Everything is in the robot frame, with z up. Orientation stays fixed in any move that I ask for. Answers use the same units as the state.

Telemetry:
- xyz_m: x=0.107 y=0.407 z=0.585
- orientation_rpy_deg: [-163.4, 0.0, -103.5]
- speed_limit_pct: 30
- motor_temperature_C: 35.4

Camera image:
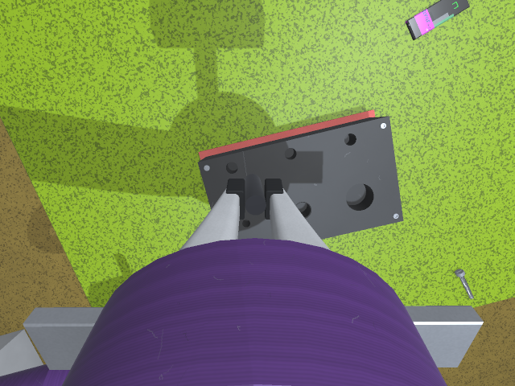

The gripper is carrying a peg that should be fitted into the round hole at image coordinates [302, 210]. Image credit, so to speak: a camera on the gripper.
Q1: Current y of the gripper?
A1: 0.407

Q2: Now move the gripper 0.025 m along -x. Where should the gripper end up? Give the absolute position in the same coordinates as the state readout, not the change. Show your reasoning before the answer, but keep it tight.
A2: Now at x=0.107 y=0.407 z=0.585
Move by x=-0.025 y=0.000 z=0.000
x: 0.107 - 0.025 = 0.082
y: 0.407 + 0.000 = 0.407
z: 0.585 + 0.000 = 0.585
So: x=0.082 y=0.407 z=0.585

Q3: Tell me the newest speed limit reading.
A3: 30%
